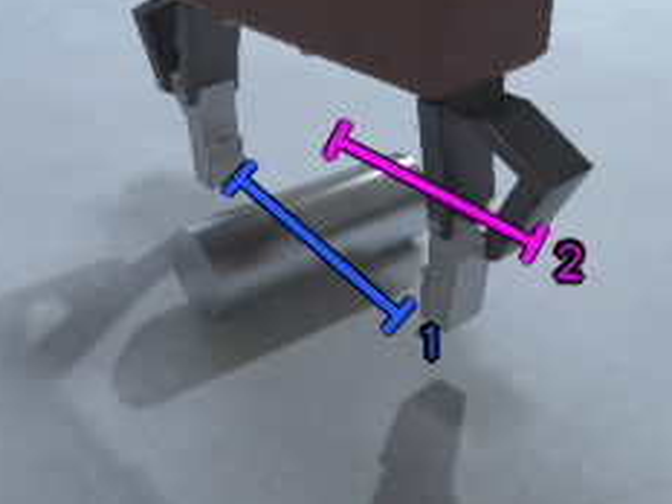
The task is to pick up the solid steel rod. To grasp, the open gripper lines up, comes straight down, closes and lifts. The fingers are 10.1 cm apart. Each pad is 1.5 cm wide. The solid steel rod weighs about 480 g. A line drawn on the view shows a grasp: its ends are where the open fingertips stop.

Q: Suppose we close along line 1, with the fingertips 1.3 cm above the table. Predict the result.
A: It's held firmly, and lifts cleanly.
